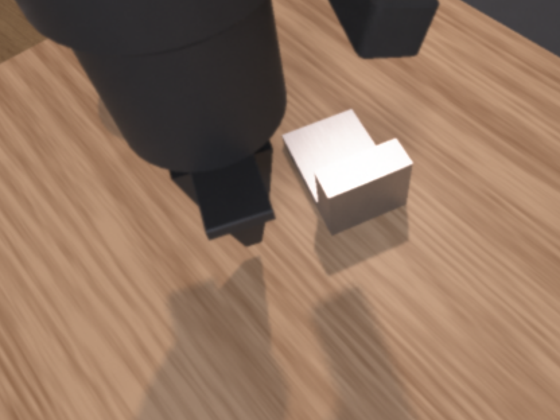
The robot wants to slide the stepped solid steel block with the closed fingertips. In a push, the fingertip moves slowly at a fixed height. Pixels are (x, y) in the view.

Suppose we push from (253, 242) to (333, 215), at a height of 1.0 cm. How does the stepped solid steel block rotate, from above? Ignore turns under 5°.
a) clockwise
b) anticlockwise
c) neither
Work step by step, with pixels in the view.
In the view, it goes mostly right.
The center of mass is at (351, 175).
The push's line passes below the center of mass.
Pushing right, below the center of mass, turns it counterclockwise.
Answer: b
